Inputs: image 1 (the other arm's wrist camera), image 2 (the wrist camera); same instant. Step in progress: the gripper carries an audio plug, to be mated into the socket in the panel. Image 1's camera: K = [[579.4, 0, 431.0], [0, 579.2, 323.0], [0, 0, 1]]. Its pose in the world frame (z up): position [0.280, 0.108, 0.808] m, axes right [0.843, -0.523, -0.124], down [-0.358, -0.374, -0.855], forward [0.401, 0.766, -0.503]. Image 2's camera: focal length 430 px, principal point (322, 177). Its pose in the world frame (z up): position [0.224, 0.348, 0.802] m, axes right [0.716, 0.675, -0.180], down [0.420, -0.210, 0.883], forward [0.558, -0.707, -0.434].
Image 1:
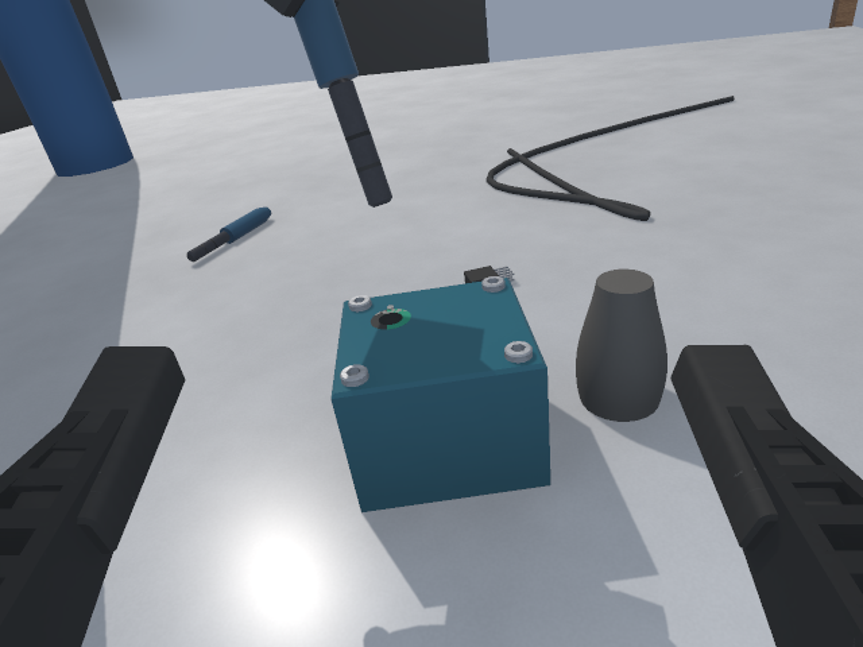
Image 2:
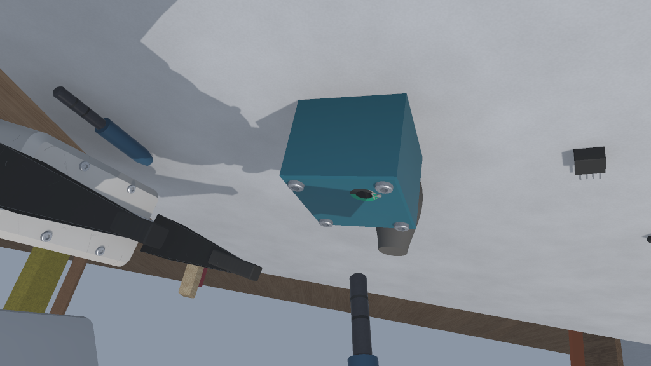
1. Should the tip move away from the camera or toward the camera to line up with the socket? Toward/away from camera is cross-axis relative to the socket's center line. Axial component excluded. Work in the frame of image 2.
toward
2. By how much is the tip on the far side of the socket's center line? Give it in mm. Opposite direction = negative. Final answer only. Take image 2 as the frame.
2.4
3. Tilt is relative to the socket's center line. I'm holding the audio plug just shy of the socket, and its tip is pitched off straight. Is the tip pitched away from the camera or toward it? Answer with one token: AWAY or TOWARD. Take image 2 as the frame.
AWAY
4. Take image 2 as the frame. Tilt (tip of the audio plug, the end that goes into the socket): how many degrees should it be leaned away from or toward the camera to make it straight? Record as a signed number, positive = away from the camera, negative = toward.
-14°
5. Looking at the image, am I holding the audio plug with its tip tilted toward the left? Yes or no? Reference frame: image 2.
Yes
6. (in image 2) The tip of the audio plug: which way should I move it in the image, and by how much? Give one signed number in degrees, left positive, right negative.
-10°
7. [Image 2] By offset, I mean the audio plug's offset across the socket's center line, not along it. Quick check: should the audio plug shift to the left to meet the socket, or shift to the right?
It should shift to the left.
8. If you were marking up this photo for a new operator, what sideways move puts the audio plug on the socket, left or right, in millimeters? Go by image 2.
Left, 2.3 mm
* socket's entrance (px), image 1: (390, 318)
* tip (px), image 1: (381, 204)
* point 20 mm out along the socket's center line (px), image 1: (378, 251)
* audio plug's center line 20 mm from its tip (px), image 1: (353, 123)
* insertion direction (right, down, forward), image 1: [0.12, 0.86, 0.50]
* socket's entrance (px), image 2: (363, 194)
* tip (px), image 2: (357, 275)
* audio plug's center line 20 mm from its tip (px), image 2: (361, 328)
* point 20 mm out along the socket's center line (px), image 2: (356, 242)
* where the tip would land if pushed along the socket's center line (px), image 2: (369, 198)
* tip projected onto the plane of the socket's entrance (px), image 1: (401, 314)
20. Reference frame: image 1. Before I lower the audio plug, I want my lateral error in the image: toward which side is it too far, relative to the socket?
The right.
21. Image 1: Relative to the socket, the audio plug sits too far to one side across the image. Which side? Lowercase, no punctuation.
right
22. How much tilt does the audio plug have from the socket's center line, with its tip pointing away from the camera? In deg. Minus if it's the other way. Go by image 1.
-15
